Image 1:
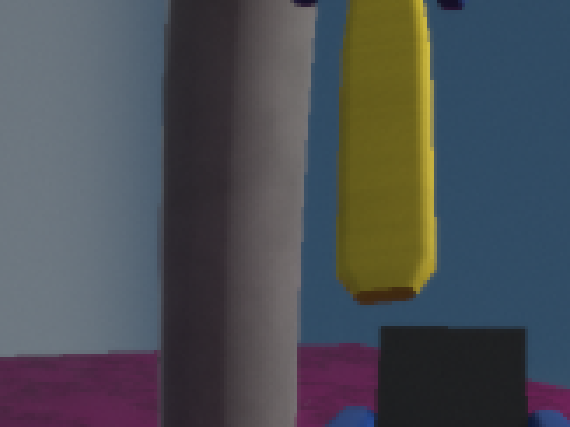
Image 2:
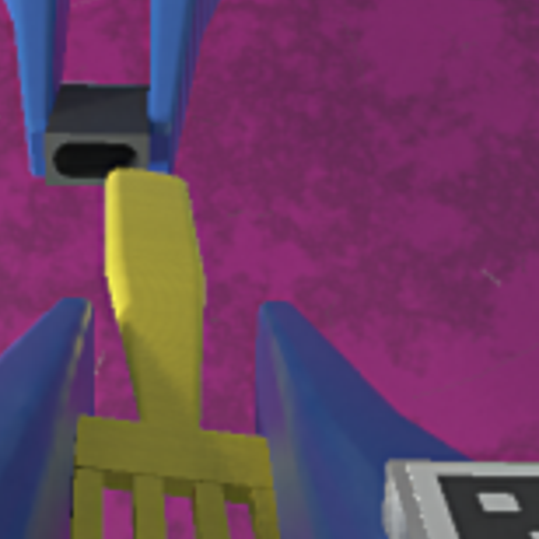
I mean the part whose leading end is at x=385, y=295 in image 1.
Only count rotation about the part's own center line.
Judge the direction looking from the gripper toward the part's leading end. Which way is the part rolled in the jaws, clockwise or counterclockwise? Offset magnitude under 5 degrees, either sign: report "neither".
clockwise
